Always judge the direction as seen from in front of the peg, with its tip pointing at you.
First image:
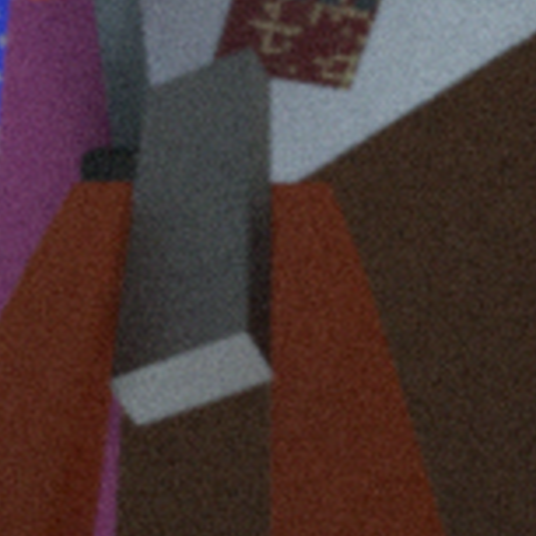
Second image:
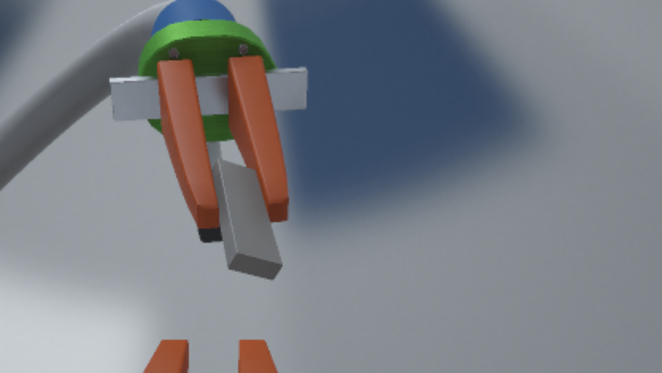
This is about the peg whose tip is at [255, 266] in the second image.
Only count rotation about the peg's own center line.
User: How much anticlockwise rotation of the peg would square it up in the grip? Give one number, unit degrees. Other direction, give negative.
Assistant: 25
